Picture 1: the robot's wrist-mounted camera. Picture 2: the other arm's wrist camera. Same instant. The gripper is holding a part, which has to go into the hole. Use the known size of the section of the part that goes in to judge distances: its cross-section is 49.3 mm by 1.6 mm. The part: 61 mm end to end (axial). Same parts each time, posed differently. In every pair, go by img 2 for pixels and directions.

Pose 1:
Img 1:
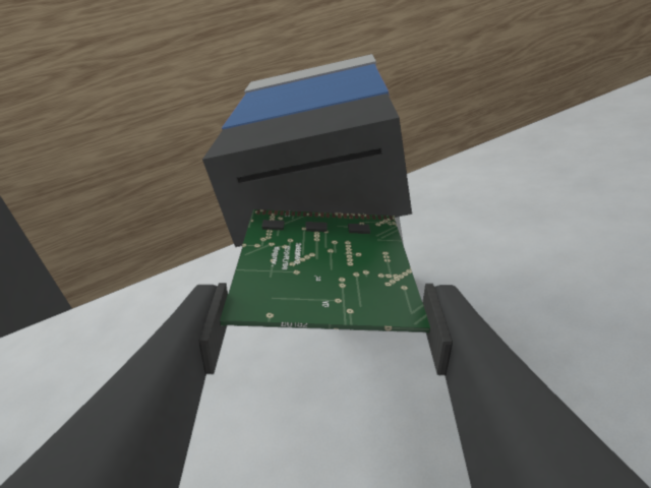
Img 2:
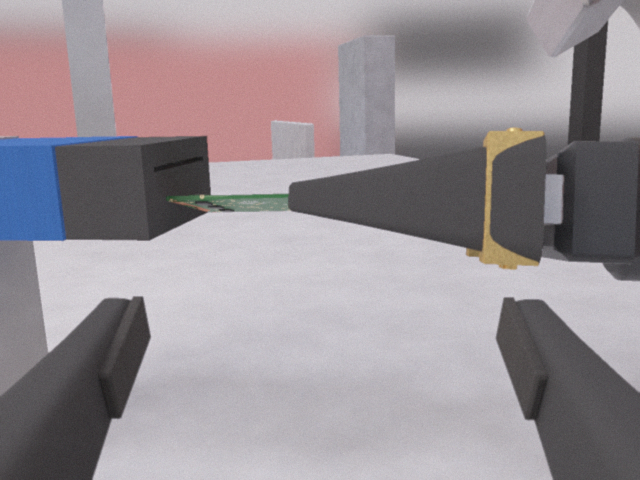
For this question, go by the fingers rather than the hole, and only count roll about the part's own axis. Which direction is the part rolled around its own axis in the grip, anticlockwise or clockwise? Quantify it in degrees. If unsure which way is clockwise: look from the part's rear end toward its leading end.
clockwise, 3°

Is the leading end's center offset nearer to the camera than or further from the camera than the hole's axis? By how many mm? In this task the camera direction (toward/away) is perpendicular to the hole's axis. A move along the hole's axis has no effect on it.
further, 3.8 mm

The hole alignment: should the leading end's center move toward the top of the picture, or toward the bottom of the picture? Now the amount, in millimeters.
up, 17.4 mm

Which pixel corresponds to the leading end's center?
(189, 205)

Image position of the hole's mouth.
(180, 163)

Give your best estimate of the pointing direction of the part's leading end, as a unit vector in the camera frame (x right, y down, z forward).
[-0.99, 0.01, 0.16]

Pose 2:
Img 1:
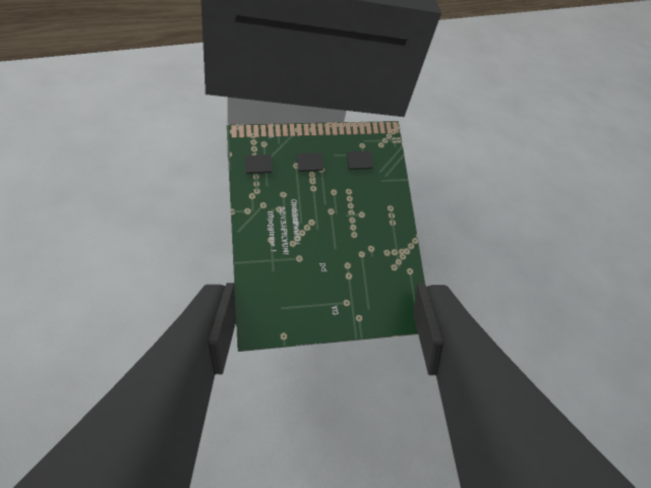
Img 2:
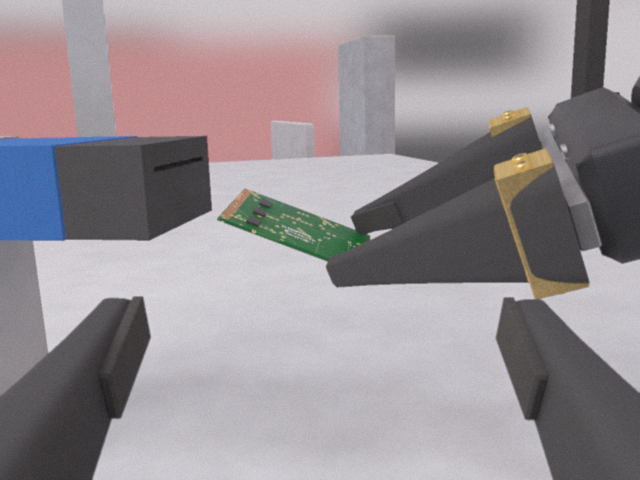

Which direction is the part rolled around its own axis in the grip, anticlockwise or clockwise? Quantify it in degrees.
clockwise, 7°

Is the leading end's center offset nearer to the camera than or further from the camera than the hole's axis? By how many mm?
further, 1.1 mm

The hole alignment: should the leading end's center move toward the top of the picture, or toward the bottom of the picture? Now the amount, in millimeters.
up, 16.2 mm

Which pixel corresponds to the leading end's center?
(231, 202)

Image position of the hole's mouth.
(180, 163)

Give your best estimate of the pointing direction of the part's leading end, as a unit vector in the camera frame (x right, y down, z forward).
[-0.94, -0.35, -0.03]
